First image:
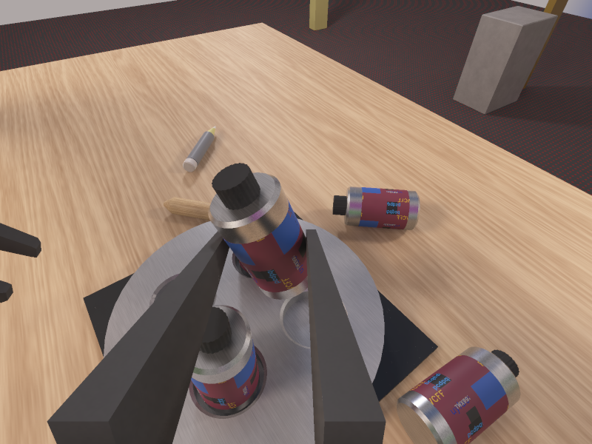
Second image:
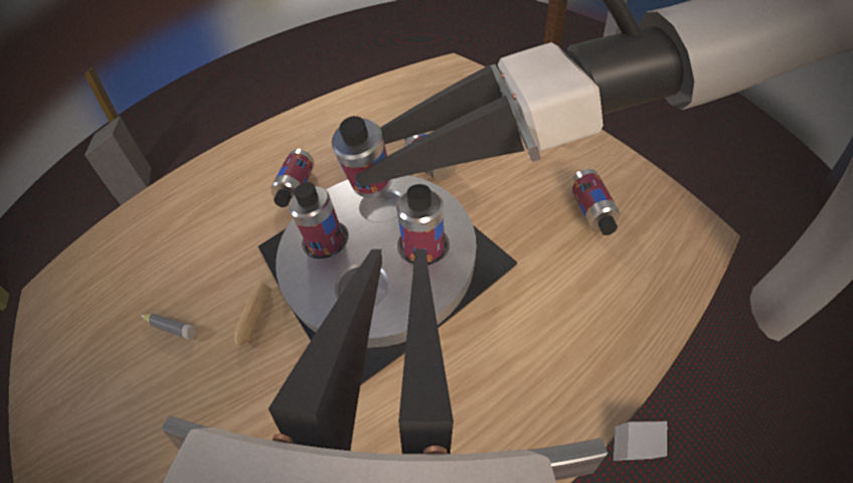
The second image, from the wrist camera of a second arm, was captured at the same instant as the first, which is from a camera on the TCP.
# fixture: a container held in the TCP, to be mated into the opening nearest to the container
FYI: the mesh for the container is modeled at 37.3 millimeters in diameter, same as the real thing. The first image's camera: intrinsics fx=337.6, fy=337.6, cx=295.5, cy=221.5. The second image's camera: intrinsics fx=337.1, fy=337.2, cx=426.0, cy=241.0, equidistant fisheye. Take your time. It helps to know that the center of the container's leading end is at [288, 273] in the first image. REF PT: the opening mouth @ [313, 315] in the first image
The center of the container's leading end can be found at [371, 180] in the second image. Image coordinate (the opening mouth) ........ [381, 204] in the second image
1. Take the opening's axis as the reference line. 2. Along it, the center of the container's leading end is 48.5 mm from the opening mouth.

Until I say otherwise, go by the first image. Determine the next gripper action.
Swing the container's upper end 19 degrees right, pivoting on its bottom. Move the container 16.9 mm right. Then push it straight in.
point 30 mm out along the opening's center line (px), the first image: [315, 292]
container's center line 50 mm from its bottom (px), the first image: [254, 216]
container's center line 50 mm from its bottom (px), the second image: [359, 147]
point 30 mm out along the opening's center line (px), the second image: [377, 182]
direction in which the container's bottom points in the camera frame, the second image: [0.04, 0.33, 0.94]
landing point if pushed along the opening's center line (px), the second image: [379, 217]
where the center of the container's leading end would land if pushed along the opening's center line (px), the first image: [289, 314]
